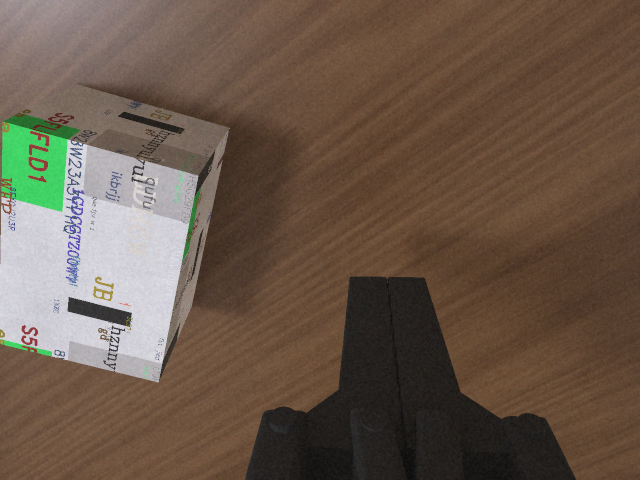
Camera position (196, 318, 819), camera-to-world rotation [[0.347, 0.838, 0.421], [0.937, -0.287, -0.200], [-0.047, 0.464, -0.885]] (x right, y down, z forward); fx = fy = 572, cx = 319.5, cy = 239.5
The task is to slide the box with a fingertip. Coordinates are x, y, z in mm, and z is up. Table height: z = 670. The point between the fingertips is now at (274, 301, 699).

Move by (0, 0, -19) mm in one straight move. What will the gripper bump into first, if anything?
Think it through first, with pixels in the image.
Path of the gripper's tip: (386, 298) to (382, 260)
Height above the table: 29 mm to 11 mm
Nothing is in the way.
Answer: Nothing

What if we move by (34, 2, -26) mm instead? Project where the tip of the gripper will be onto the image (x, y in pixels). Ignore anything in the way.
(419, 335)

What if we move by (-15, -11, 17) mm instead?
(322, 301)
